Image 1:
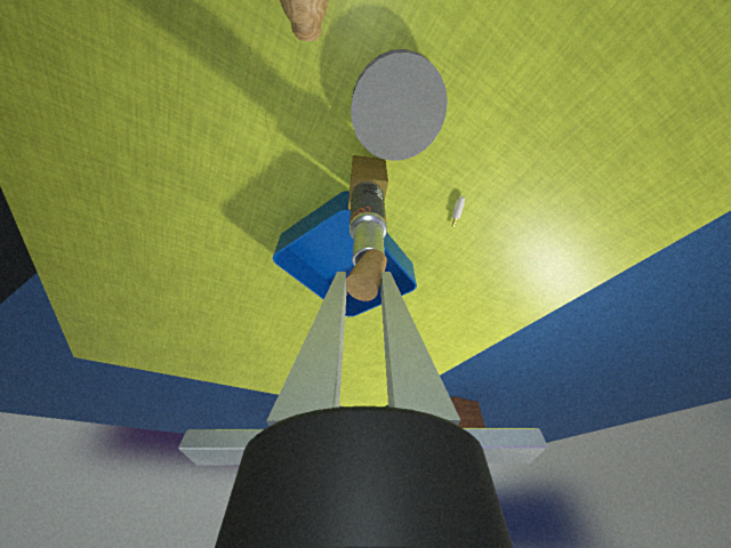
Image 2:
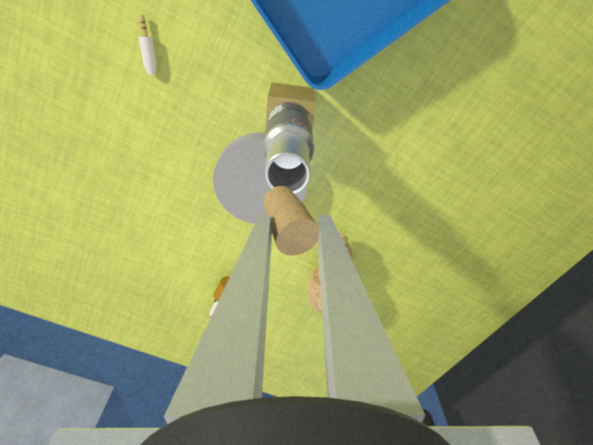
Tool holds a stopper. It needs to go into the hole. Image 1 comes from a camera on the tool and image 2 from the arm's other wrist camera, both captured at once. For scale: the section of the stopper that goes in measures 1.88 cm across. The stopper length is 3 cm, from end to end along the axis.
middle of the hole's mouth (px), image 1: [368, 260]
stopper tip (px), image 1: [375, 259]
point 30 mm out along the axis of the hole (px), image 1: [369, 293]
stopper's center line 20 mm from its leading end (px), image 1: [366, 277]
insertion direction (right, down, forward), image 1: [-0.01, -0.72, 0.69]
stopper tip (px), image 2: [278, 199]
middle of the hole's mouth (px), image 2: [287, 174]
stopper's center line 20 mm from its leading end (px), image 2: [291, 223]
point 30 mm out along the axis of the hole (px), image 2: [286, 203]
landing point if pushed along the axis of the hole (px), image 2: [279, 191]
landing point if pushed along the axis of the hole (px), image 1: [375, 250]
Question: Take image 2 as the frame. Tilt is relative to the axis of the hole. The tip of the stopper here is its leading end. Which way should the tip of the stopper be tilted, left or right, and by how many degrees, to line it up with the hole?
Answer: Right, 18 degrees
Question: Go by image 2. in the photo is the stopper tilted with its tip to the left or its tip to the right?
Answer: left
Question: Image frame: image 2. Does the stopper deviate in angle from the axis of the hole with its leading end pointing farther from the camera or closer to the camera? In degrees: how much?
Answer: 6° closer
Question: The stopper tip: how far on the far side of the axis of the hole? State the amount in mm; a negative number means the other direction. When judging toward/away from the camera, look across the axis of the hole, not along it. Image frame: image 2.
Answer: 9.6
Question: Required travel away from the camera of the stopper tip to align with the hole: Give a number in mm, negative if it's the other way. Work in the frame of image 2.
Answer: -9.6
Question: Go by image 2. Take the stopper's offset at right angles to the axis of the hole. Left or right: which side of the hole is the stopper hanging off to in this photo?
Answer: left
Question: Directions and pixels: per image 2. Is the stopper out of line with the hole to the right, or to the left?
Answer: left
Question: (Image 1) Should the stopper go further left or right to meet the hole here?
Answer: left
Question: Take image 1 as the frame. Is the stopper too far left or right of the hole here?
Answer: right
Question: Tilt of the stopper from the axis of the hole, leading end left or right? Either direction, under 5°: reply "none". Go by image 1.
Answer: right
